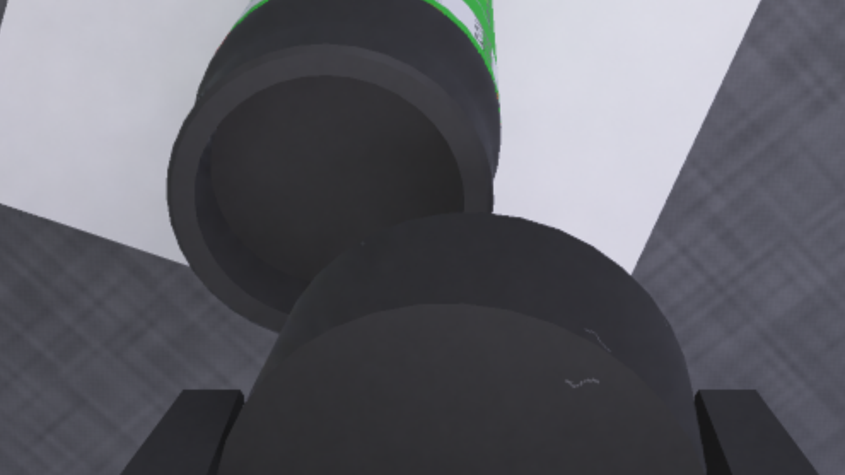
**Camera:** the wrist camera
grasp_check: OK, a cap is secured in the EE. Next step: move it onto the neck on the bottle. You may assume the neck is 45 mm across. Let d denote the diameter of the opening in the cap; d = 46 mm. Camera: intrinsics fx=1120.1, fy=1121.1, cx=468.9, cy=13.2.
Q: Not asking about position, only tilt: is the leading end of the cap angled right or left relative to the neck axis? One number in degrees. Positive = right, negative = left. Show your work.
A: Leading end at (478, 408)
10 mm back along its center line: (471, 460)
If it were straight, that would be at (479, 464)
The difference has a component of 9.0 px left
At about 8.98 px/mm, that's 9.0 / 8.98 = 1.0 mm
Its rear end leans asin(1.0 / 10) = 6° that way, so its leading end points right
So: 6
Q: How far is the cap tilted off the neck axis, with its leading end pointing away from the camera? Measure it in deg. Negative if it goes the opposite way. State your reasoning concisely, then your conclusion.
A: If it were straight, the cap would be seen about 36° from end-on
It's seen about 33° from end-on
Its rear end leans 36 - 33 = 3° closer to the camera, so its leading end points farther from the camera
So: 3
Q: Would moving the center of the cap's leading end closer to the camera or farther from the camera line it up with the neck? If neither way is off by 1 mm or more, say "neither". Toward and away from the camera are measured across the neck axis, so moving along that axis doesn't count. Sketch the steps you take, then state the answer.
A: Leading end at (478, 408), neck at (329, 202)
Gap along the axis ≈ 24.0 mm
Pushed straight on, it lands at (477, 302)
Its miss has a component of 83.3 px farther from the camera
Scale that way ≈ 6.5 px/mm
Offset = 83.3 / 6.5 = 12.8 mm
So: closer
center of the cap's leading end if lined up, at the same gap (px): (304, 295)
